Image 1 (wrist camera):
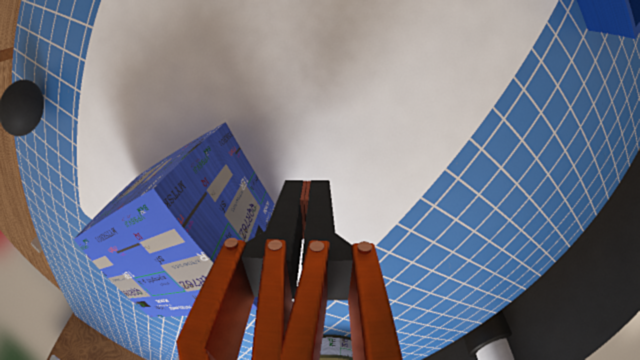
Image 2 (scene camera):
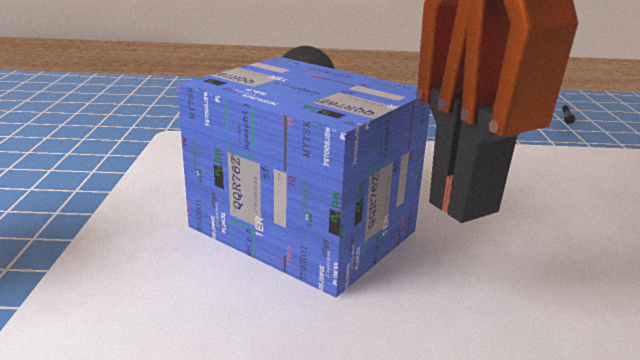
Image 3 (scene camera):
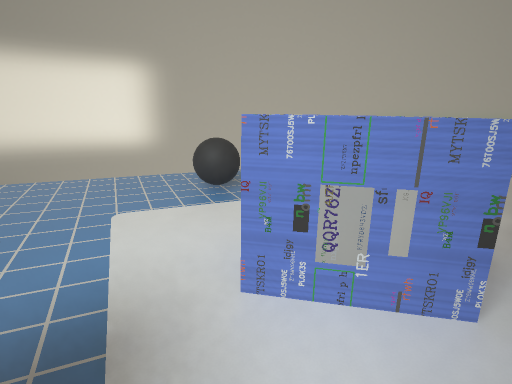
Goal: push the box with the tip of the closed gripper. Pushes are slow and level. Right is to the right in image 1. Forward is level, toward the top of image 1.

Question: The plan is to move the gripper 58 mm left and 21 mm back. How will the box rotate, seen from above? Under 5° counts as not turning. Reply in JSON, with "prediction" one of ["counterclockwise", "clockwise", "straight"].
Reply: {"prediction": "straight"}

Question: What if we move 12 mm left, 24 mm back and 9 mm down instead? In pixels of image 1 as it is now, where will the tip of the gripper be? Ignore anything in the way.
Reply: (290, 224)

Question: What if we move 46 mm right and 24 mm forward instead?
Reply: (405, 157)

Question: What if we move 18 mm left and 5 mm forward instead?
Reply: (271, 190)

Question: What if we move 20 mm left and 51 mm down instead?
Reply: (283, 157)

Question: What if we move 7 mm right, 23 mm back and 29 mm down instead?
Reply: (322, 204)

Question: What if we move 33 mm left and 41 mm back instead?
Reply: (256, 254)

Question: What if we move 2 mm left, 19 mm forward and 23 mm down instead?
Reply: (306, 146)

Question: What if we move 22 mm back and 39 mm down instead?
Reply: (312, 194)
